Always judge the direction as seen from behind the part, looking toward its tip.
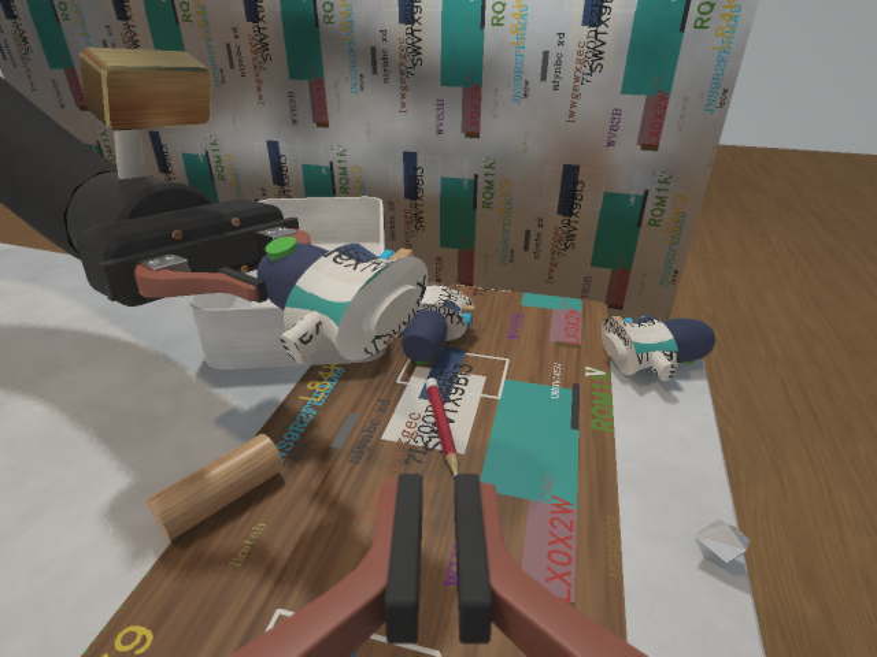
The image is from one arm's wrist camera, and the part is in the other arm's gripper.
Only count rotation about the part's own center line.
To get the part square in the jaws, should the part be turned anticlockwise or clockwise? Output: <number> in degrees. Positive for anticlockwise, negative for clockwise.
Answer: 17
